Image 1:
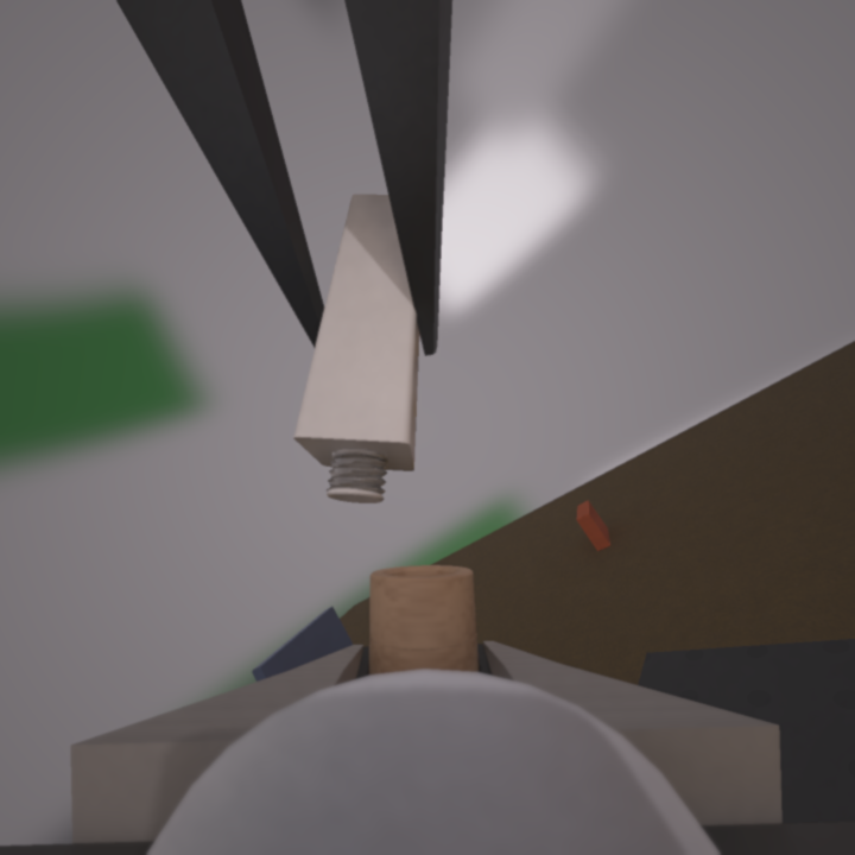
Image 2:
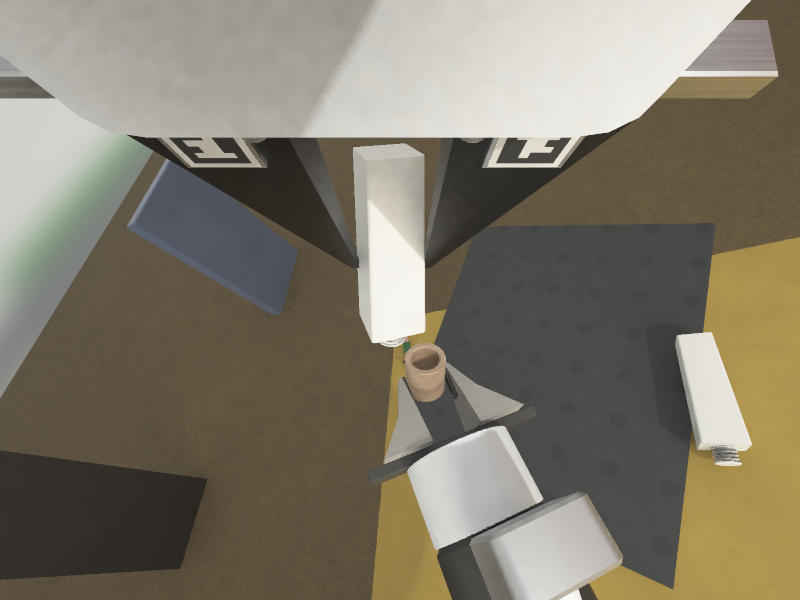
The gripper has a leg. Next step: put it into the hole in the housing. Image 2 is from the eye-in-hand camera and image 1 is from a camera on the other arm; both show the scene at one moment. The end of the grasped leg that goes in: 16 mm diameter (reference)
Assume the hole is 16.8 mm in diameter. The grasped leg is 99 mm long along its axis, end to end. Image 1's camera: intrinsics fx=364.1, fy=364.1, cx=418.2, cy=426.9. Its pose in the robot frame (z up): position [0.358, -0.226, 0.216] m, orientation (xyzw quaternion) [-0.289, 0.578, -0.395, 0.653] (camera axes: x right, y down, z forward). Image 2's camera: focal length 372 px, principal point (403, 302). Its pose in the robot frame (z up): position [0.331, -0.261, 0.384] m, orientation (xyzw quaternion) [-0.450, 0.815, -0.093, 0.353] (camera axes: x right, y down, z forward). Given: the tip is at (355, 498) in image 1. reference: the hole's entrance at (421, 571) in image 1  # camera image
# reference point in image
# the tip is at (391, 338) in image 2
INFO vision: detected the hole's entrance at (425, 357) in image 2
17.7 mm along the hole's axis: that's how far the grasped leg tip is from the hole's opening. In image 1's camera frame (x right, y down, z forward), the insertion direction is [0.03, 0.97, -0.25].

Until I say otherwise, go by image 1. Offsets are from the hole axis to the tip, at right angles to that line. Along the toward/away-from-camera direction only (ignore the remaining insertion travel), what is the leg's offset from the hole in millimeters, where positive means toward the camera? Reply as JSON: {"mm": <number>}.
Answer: {"mm": -8.2}

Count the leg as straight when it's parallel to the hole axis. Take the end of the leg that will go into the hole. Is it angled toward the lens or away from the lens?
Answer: Toward the lens

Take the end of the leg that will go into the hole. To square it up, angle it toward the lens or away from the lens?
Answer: Away from the lens

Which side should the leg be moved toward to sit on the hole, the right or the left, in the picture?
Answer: right

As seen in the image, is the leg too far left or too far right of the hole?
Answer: Too far left
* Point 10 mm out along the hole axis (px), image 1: (420, 527)
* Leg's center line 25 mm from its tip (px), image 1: (366, 413)
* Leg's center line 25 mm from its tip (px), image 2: (390, 301)
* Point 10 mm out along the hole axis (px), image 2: (425, 346)
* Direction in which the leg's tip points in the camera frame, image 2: [0.00, 0.82, 0.57]
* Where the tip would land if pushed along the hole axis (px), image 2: (393, 358)
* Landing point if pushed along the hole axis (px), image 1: (353, 569)
